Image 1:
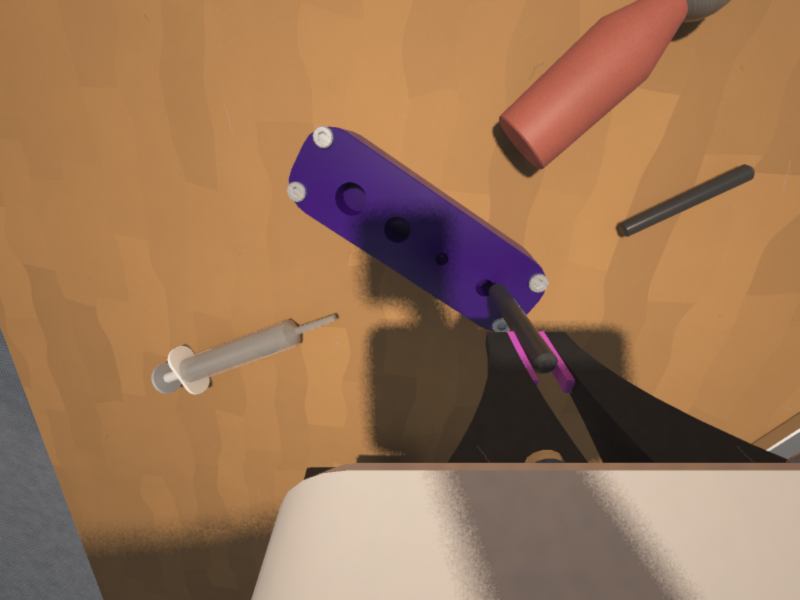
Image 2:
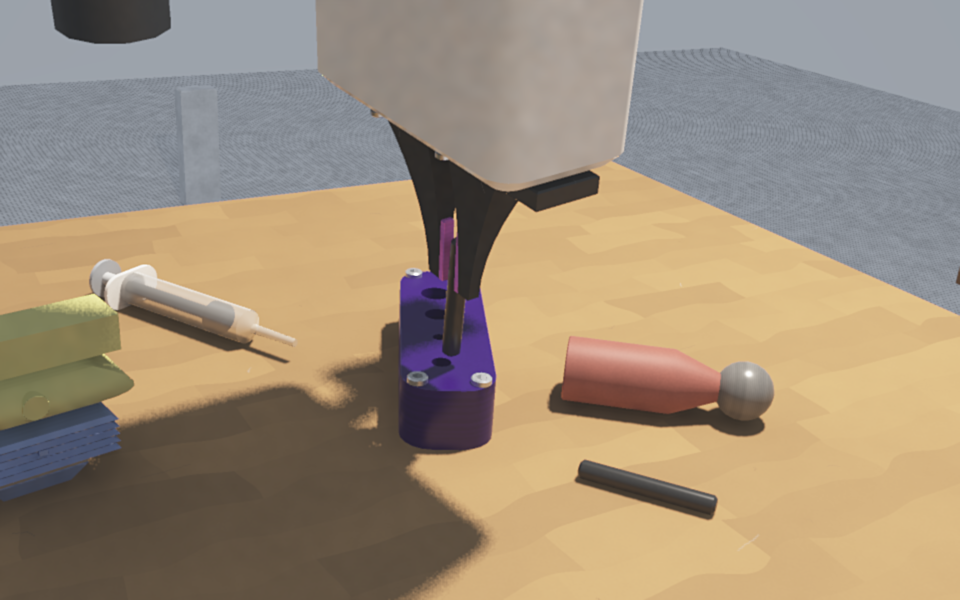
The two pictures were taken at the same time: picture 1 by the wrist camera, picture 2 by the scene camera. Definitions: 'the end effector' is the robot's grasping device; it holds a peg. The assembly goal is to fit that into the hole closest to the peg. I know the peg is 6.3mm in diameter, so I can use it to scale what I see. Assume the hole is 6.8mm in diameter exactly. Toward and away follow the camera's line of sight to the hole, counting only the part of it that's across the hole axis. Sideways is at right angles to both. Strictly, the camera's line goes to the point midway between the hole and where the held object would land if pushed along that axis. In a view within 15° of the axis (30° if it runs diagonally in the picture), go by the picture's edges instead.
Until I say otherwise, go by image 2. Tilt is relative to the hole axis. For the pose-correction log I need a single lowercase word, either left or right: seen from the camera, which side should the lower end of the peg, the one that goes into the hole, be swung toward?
right
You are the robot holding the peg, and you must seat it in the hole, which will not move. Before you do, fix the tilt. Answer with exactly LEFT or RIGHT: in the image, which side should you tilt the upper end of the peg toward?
LEFT
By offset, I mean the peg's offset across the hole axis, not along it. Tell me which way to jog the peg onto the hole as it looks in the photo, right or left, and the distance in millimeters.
Left, 3 millimeters
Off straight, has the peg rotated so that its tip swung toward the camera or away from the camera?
Away from the camera
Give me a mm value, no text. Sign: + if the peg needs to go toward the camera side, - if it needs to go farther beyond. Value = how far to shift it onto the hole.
-2
